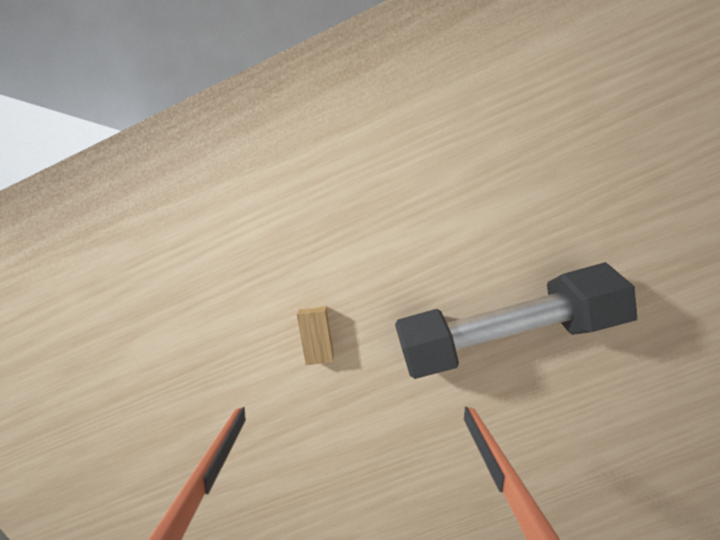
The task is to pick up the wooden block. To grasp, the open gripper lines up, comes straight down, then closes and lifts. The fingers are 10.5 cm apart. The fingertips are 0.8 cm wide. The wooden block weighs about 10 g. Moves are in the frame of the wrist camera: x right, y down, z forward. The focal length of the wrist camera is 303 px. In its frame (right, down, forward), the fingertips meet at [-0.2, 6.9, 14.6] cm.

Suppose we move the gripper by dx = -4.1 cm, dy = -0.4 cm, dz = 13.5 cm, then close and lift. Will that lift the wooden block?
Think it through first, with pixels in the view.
Open fingertips: [256, 339] and [369, 339]
Their height above the table: 0.2 cm
Way in: clear.
The fingers overlap it by 1.2 cm from their tips.
Width at the pads: 2.5 cm
Once gripped, the pads press on it head-on.
Weight: about 10 g
Center of mass: [316, 335], 0.6 cm horizontally from the middle of where it's gripped
The pads can hold that.
Answer: Yes.

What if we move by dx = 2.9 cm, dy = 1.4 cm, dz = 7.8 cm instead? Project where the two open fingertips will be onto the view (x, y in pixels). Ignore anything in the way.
[324, 382] and [466, 382]

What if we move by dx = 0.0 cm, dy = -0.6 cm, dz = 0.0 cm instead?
[245, 401] and [463, 400]

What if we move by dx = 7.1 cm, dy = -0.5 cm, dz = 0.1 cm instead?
[392, 401] and [607, 401]

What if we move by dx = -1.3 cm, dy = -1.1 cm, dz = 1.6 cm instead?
[232, 378] and [429, 378]
